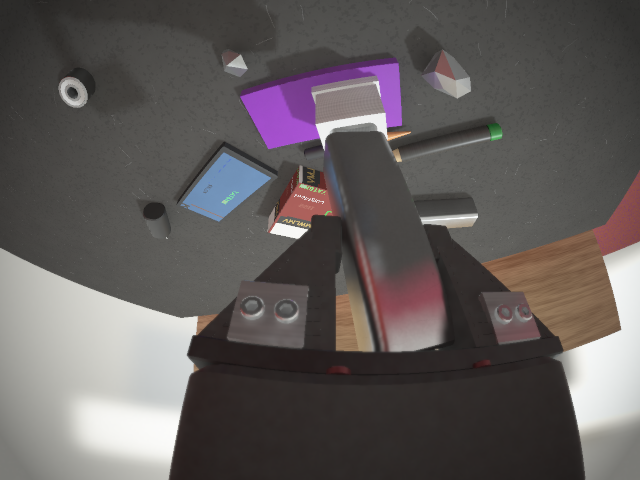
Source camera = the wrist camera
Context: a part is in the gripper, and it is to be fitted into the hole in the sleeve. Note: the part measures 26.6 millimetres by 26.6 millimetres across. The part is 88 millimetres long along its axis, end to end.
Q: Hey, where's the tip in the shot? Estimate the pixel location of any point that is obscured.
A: (352,152)
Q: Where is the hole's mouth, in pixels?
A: (355,143)
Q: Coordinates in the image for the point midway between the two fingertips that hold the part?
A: (380,231)
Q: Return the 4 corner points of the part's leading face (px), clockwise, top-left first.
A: (327,133), (382,131), (372,169), (324,172)
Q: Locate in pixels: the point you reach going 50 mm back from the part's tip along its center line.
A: (382,250)
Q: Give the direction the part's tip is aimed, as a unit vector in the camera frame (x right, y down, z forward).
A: [-0.15, -0.87, 0.48]
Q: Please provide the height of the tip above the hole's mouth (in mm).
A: 32 mm
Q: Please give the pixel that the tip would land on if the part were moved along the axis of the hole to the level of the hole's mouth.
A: (346,112)
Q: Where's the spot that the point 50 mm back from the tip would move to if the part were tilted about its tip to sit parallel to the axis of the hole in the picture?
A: (363,253)
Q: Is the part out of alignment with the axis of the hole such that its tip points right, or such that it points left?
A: left
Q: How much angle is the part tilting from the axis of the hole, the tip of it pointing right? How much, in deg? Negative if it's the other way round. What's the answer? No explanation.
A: -8
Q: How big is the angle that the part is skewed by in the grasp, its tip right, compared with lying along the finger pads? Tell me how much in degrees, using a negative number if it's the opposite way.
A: -12
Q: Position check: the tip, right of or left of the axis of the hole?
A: left
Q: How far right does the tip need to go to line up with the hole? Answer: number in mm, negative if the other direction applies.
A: 2
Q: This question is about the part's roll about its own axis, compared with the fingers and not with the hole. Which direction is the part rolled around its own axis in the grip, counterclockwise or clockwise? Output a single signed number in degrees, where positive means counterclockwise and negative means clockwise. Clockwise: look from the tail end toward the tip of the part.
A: 0
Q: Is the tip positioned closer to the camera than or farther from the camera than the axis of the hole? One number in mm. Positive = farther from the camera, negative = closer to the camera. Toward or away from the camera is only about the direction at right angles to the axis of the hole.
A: -23
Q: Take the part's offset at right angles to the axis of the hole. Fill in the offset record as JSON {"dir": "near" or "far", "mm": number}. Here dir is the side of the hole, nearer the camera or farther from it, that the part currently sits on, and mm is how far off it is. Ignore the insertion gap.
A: {"dir": "near", "mm": 23}
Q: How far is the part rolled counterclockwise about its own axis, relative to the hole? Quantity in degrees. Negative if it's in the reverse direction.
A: -16
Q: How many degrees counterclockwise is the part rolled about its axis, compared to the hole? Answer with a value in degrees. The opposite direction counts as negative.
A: -16
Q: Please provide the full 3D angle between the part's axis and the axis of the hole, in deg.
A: 8°
